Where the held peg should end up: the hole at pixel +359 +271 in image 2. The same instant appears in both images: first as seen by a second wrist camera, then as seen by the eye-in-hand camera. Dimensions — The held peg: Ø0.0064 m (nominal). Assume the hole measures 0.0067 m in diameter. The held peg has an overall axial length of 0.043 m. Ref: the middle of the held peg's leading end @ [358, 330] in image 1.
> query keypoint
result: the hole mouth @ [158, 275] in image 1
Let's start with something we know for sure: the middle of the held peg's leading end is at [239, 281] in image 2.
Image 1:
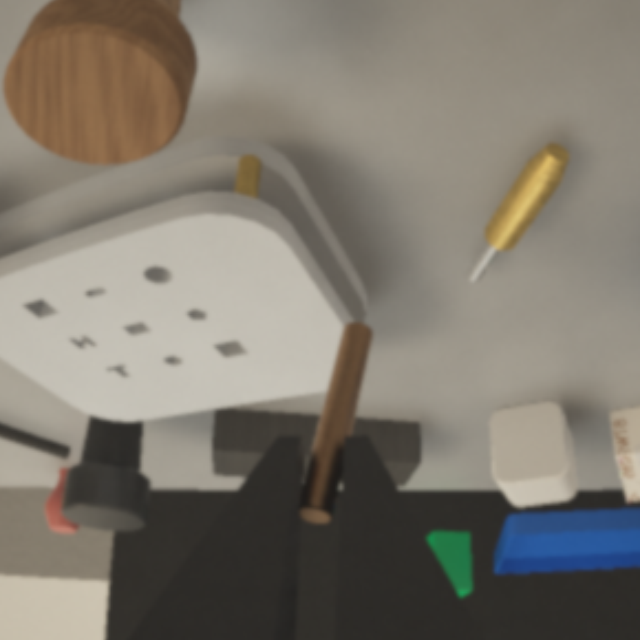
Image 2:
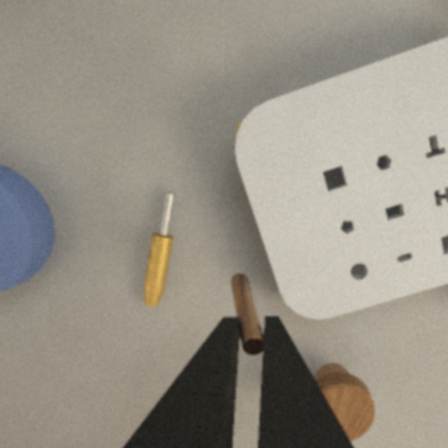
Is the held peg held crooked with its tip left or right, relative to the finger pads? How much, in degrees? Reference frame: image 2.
10° left
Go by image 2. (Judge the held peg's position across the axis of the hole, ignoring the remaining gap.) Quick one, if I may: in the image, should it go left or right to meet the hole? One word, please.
right
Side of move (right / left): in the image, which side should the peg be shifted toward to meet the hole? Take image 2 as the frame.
Right
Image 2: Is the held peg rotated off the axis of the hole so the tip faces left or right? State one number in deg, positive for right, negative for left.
-10
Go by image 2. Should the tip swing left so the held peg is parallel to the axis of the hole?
No
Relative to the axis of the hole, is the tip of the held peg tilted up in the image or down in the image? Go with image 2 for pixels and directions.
Up
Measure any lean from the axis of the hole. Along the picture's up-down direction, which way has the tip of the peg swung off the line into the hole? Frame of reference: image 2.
Upward
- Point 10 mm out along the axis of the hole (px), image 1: [151, 312]
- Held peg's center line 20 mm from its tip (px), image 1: [339, 410]
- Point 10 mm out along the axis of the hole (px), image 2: [363, 278]
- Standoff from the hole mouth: 15 mm
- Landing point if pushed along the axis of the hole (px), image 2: [243, 270]
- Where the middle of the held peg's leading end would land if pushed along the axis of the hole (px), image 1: [358, 270]
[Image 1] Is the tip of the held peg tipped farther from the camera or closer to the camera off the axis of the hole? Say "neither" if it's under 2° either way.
Farther
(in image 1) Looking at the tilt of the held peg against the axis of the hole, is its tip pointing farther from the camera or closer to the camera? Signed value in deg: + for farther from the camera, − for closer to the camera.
7
